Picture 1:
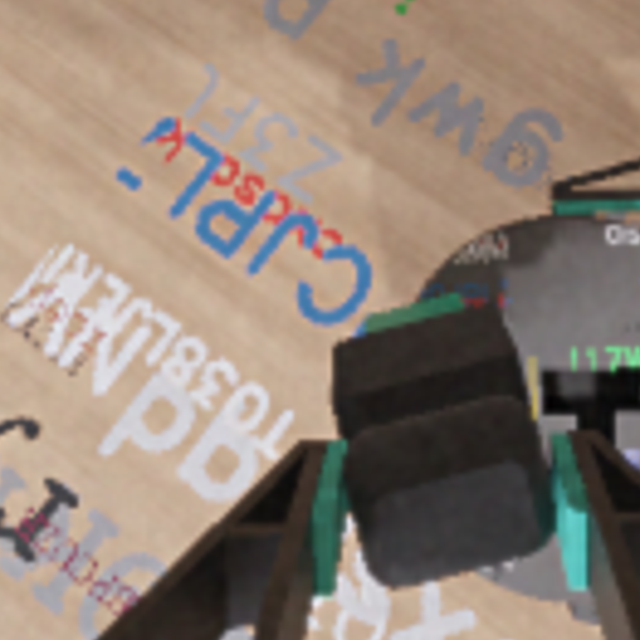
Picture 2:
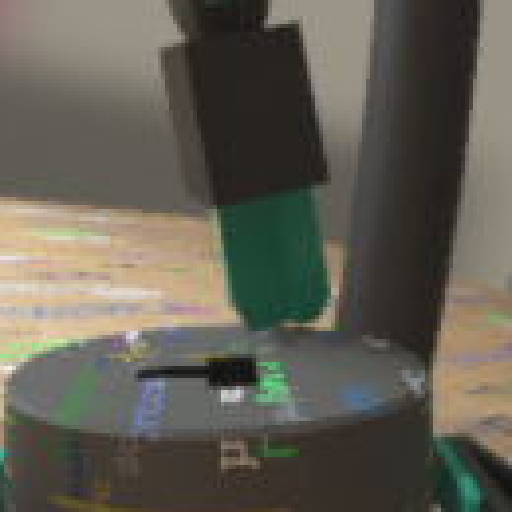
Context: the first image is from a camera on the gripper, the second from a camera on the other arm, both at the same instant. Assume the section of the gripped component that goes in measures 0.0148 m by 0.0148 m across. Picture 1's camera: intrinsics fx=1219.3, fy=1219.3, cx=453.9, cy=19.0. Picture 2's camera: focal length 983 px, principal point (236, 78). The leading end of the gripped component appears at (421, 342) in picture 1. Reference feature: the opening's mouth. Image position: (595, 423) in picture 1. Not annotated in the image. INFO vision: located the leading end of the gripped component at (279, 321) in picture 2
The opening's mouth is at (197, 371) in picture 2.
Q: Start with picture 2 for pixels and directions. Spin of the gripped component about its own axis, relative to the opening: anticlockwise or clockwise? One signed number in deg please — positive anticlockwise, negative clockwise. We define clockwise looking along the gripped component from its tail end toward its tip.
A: 12

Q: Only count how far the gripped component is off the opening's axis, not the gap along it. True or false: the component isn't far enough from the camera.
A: False

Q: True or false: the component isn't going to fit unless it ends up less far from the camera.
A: True

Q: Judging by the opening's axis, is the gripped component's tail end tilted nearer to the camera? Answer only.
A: yes

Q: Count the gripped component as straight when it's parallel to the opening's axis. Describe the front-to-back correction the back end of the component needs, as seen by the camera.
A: Leaning away from the camera
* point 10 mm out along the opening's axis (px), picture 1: (604, 434)
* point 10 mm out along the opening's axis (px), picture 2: (196, 298)
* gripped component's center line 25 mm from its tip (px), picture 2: (251, 173)
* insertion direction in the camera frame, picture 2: [0.02, 1.00, -0.05]
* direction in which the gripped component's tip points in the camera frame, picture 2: [0.19, 0.98, 0.02]
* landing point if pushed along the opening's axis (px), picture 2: (280, 328)
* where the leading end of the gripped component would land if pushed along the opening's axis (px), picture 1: (421, 342)

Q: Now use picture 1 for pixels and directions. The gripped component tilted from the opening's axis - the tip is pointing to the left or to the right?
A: left

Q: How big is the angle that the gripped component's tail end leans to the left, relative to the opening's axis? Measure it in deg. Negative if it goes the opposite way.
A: -4
